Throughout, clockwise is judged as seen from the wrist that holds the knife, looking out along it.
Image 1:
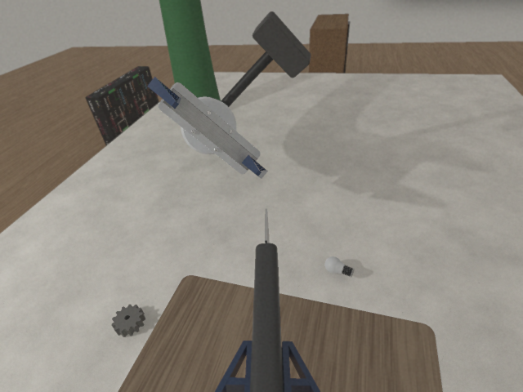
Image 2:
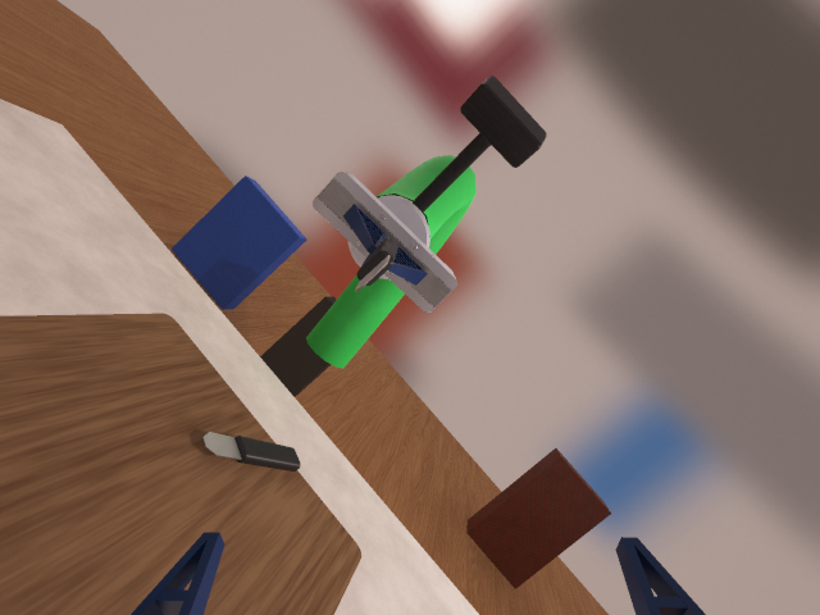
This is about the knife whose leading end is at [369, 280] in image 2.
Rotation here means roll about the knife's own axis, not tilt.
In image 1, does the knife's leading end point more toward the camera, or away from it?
Away

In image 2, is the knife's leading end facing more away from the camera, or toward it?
Toward
